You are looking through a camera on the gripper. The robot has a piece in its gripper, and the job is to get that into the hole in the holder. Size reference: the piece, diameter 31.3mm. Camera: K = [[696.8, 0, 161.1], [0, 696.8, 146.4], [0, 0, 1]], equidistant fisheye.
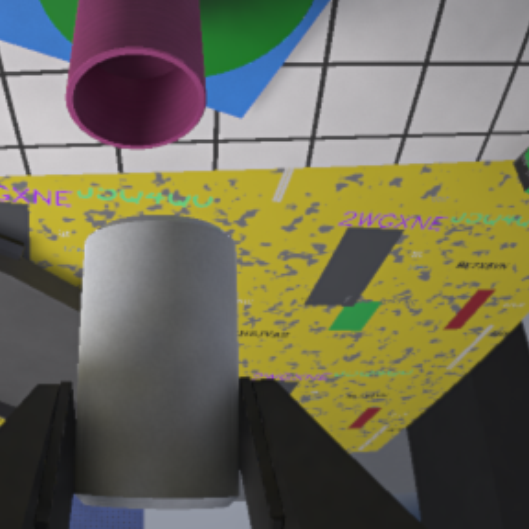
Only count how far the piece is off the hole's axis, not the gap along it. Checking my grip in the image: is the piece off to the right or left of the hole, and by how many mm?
Right, 6.0 mm
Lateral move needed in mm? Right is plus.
-6.0 mm
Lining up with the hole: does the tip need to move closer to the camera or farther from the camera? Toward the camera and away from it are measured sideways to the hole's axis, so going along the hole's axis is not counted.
farther
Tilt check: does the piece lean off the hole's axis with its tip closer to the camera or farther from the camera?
closer
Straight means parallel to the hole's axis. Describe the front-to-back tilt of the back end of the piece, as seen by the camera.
Leaning away from the camera
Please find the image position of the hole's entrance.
(135, 102)
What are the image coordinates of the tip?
(160, 238)
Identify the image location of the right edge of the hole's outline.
(199, 103)
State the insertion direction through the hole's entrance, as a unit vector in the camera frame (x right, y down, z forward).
[-0.01, -0.74, 0.68]
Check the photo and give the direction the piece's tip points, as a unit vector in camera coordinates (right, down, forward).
[0.02, -0.89, 0.46]
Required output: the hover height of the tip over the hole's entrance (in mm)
43.8 mm
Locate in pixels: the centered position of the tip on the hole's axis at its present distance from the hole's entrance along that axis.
(132, 246)
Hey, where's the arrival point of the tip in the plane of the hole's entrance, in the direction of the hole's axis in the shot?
(159, 94)
